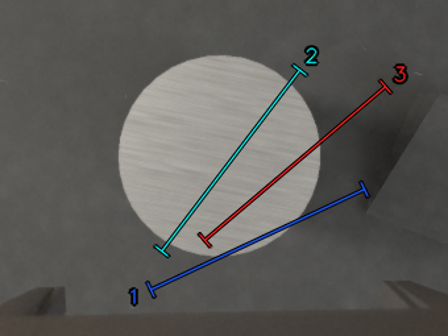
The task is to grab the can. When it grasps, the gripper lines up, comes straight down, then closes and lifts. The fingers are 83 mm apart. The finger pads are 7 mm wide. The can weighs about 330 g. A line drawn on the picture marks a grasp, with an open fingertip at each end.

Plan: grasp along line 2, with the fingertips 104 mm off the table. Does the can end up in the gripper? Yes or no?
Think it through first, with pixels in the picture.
Open fingertips: [161, 251] and [299, 70]
Way in: clear.
The fingers overlap it by 18 mm from their tips.
Width at the pads: 65 mm
Once gripped, the pads press on it head-on.
Weight: about 330 g
Center of mass: [212, 141], 6 mm horizontally from the middle of where it's gripped
The pads can hold that.
Answer: Yes
